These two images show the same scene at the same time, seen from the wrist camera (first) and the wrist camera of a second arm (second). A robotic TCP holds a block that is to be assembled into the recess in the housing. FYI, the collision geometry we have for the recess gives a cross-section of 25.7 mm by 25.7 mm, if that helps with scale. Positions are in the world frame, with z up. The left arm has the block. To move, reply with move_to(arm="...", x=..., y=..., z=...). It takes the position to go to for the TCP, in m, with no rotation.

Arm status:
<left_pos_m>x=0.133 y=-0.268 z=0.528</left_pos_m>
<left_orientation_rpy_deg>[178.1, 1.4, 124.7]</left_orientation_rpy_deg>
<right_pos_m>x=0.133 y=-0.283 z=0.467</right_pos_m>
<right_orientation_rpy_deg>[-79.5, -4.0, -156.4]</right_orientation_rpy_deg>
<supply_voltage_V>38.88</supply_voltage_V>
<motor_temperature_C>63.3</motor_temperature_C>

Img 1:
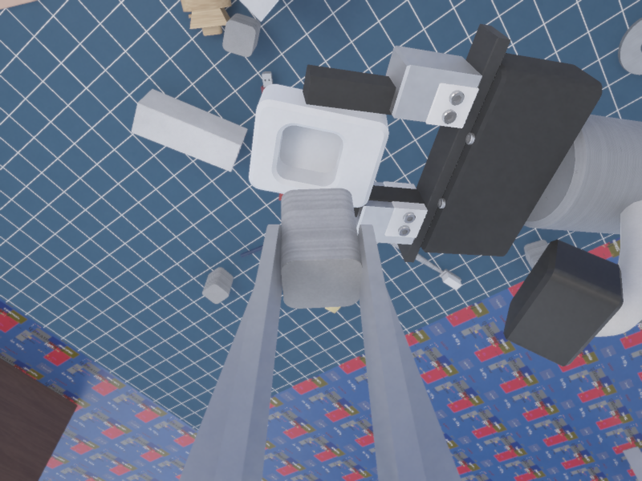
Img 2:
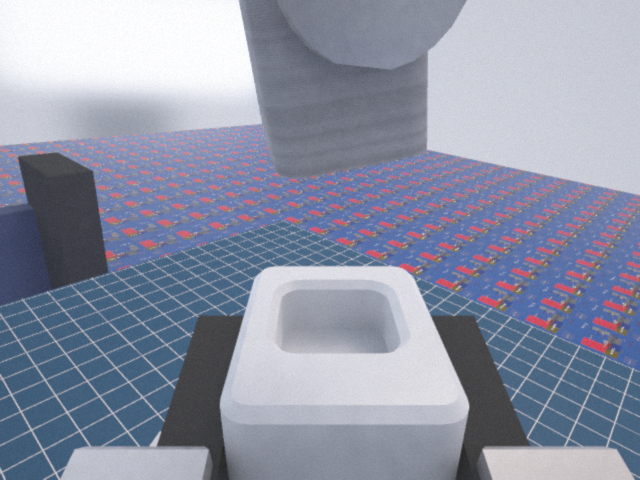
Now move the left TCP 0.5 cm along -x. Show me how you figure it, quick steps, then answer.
Now at x=0.133 y=-0.268 z=0.528
Move by x=-0.005 y=0.000 z=0.000
x: 0.133 - 0.005 = 0.128
y: -0.268 + 0.000 = -0.268
z: 0.528 + 0.000 = 0.528
Answer: move_to(arm="left", x=0.128, y=-0.268, z=0.528)
